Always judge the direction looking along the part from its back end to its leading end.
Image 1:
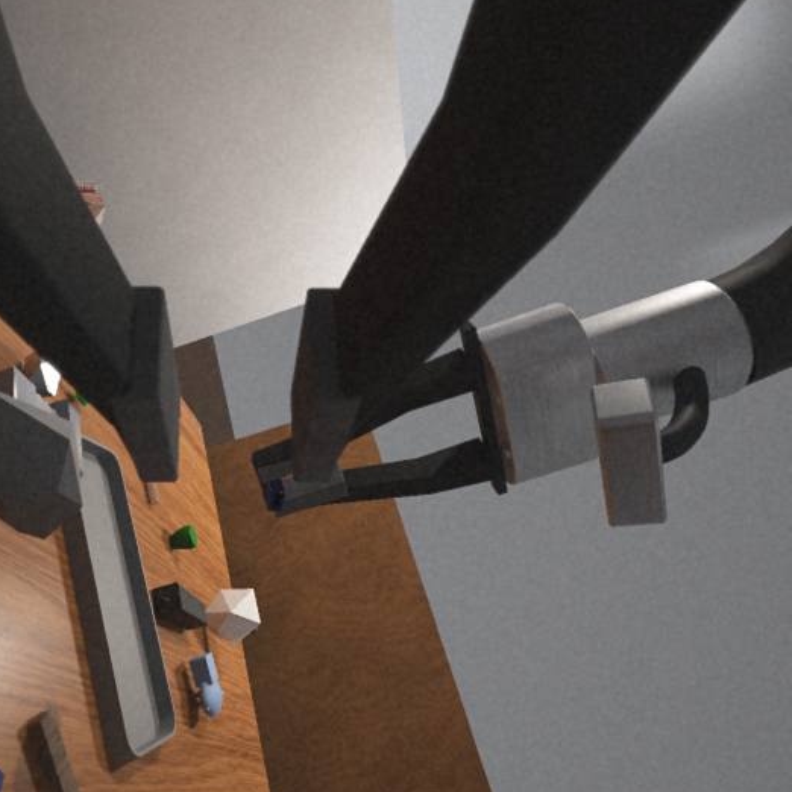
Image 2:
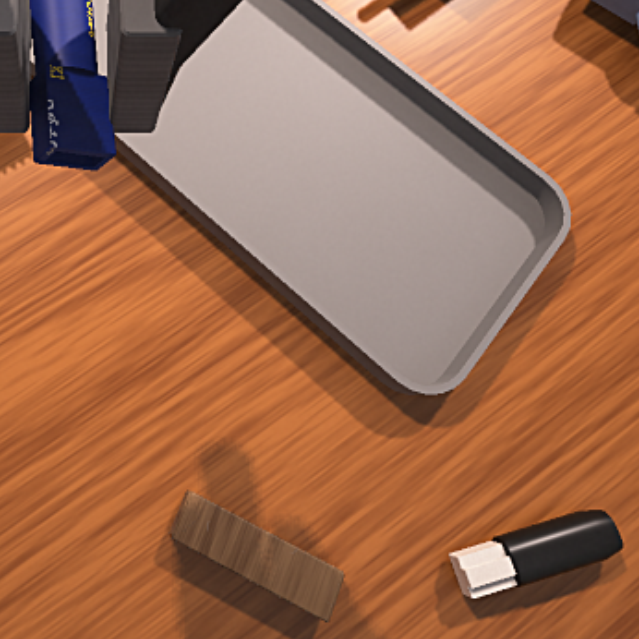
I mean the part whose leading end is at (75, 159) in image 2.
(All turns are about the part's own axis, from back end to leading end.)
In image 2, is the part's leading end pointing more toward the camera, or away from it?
Toward
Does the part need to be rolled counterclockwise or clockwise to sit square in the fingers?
Clockwise
